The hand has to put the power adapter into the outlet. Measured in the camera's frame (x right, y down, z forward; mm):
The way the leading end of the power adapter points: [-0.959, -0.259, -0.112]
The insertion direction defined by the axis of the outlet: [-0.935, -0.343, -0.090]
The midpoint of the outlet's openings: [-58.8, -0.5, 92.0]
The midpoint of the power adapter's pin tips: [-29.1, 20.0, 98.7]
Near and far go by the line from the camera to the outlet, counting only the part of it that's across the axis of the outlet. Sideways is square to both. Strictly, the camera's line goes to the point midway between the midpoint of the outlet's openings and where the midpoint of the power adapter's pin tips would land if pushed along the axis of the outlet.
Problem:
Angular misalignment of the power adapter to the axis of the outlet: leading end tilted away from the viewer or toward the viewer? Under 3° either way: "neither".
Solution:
neither
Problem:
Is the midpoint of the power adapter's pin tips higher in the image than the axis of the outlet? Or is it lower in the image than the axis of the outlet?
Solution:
lower
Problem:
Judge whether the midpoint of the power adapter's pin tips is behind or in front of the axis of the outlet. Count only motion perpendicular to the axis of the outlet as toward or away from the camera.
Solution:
behind
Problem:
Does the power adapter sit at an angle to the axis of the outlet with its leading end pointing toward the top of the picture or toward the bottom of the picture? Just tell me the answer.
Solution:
down
